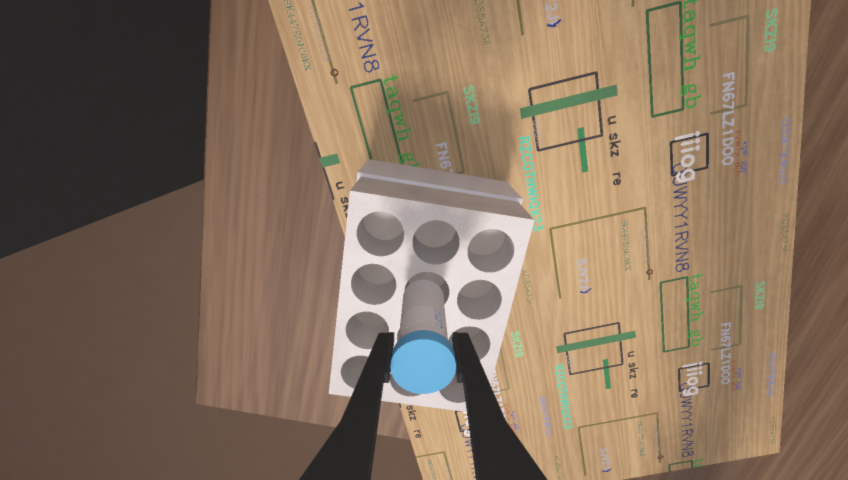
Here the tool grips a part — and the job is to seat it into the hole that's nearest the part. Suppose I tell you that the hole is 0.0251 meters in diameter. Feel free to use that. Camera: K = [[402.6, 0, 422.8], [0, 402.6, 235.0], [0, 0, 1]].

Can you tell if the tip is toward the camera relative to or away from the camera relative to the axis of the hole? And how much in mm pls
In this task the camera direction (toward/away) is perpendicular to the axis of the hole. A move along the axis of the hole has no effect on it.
Toward, 2.5 mm

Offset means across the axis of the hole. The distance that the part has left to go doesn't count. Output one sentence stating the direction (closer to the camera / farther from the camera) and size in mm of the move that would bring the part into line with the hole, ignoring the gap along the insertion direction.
Move it 2.5 mm farther from the camera.
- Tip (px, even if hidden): (423, 297)
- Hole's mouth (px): (426, 292)
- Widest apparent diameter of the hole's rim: 45 px
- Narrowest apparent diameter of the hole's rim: 40 px
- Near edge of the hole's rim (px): (426, 271)
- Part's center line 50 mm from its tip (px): (423, 355)
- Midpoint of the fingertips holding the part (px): (423, 335)
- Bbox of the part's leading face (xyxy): [405, 280, 441, 313]
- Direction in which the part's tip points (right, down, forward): [0.00, -0.33, 0.94]
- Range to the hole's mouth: 22.5 cm
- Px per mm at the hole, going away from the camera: 1.6
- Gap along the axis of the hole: 10.1 mm
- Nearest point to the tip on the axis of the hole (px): (427, 301)
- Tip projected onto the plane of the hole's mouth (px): (423, 288)
